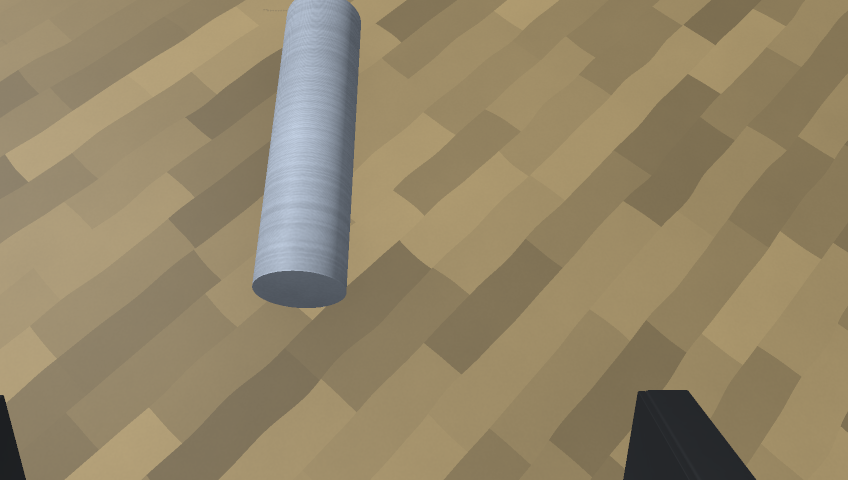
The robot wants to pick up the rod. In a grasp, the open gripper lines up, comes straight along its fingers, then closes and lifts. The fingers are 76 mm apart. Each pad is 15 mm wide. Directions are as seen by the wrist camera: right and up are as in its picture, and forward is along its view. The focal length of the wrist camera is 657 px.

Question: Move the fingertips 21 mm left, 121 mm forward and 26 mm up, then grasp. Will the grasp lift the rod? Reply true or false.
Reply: true
